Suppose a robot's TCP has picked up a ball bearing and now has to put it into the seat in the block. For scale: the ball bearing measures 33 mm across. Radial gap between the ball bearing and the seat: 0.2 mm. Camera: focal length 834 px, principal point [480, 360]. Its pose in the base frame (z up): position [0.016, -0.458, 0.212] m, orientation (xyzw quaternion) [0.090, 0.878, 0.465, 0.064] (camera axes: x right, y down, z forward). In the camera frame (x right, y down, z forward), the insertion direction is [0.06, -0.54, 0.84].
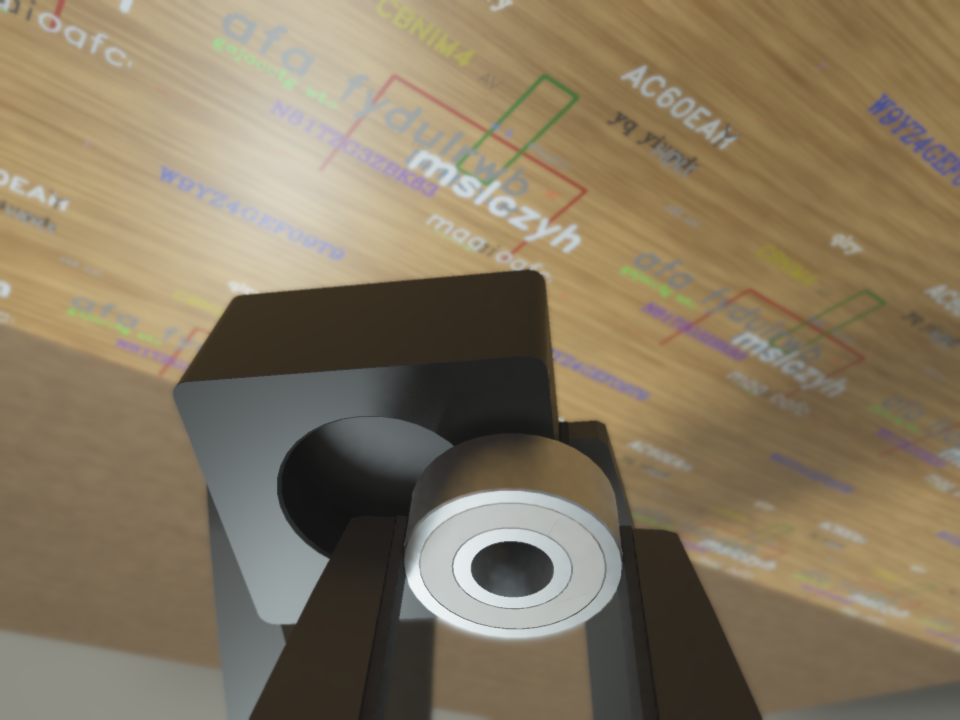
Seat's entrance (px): [381, 500]
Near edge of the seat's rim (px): [387, 420]
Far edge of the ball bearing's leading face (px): [500, 579]
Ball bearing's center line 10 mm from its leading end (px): [512, 559]
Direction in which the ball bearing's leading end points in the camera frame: [0.05, -0.57, 0.82]
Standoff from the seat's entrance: 2 mm
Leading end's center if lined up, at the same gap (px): [379, 507]
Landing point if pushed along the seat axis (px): [513, 505]

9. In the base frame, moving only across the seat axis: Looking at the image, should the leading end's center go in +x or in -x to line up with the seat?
+x

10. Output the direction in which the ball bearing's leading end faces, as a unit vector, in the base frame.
[0.06, 0.35, -0.93]

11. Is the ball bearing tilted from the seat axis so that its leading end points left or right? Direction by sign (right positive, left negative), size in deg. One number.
-0.8

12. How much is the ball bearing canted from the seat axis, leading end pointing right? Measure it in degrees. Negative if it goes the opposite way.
-0.8

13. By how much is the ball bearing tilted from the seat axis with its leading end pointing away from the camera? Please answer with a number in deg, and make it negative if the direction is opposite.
-2.3

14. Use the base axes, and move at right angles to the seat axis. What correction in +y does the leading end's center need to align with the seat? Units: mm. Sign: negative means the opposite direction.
-4

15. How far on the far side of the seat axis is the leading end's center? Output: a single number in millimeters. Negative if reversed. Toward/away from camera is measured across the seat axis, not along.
-3
